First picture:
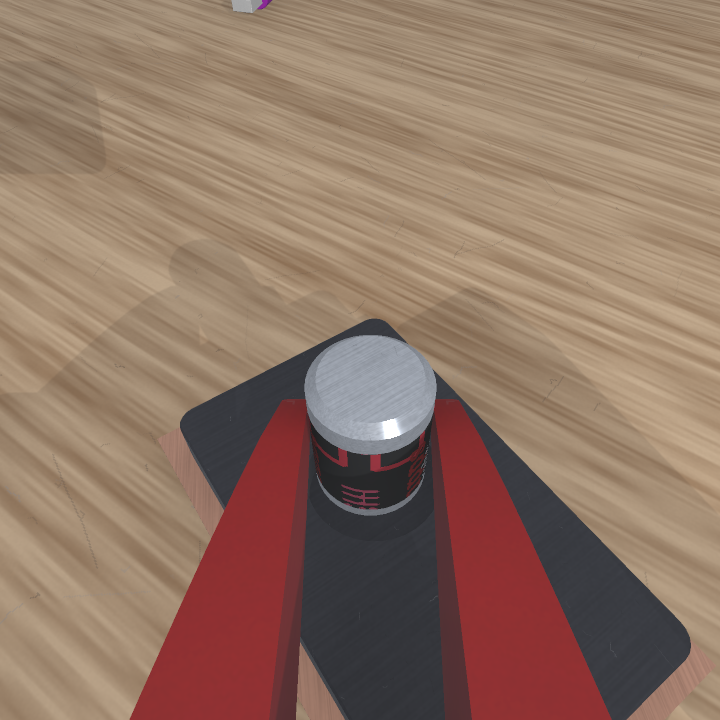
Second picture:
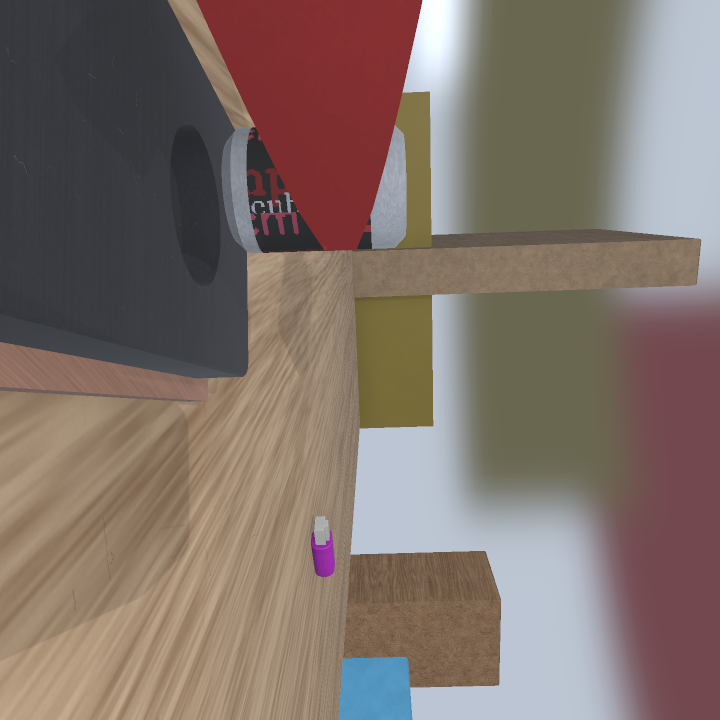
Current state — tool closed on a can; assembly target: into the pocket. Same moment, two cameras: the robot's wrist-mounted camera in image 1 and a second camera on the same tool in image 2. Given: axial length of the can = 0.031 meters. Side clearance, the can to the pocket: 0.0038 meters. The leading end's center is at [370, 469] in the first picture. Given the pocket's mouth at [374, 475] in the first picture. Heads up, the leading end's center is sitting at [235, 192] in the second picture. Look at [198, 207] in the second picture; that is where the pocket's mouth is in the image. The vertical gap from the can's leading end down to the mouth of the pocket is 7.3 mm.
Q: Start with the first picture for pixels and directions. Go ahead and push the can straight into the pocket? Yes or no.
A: Yes. It's lined up and straight, so slide it straight in.
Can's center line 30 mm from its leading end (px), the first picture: [370, 381]
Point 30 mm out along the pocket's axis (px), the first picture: [374, 395]
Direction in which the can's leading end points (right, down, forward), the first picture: [0.00, 0.63, 0.77]
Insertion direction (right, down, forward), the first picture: [0.00, 0.63, 0.77]
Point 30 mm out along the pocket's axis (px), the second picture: [358, 201]
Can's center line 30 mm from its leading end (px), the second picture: [396, 186]
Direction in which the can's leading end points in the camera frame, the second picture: [-1.00, 0.03, 0.02]
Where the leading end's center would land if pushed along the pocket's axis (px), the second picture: [196, 194]
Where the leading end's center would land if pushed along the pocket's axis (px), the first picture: [370, 485]
